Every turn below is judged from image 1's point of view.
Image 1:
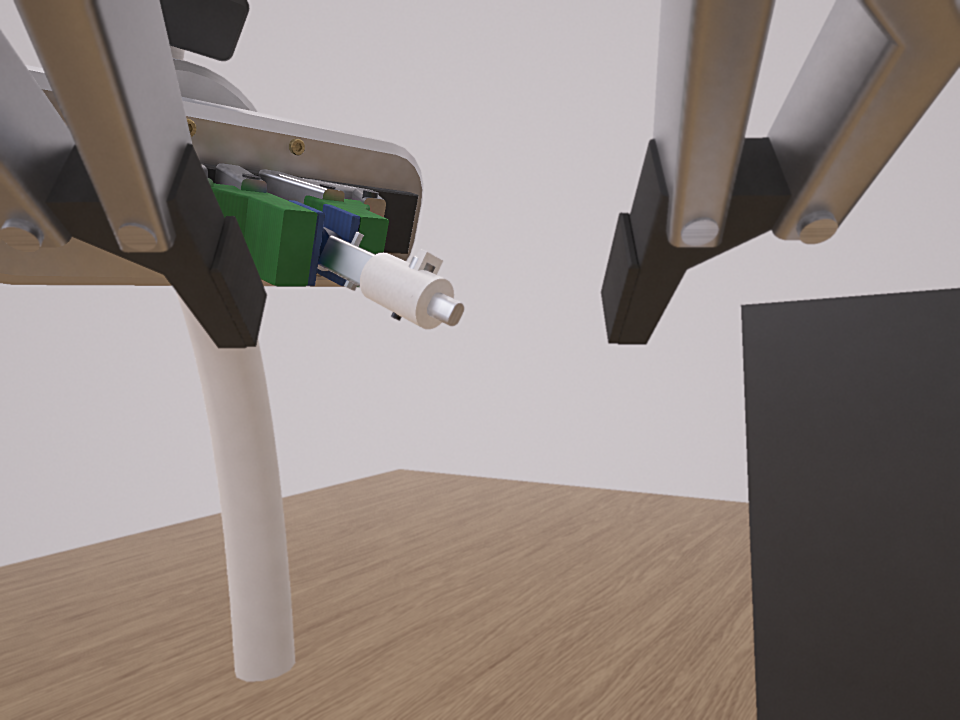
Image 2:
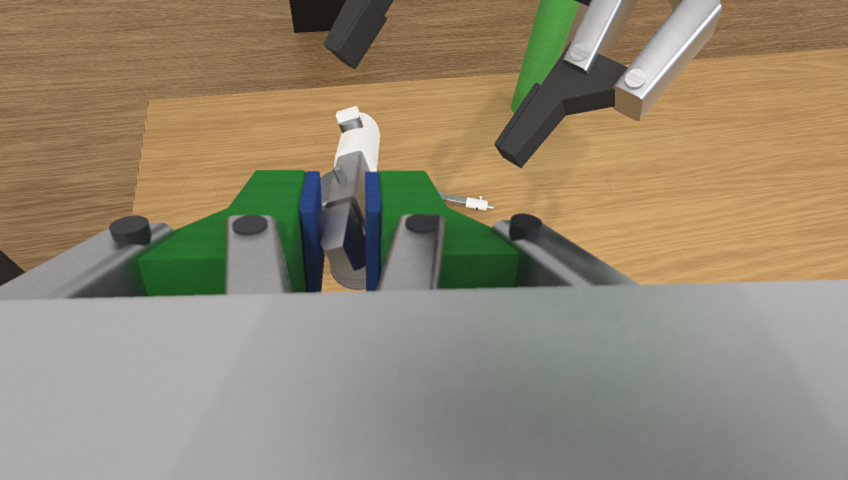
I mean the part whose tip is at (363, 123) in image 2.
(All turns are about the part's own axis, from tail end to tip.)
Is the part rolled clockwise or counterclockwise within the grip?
Clockwise

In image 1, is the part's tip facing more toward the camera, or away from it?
Toward
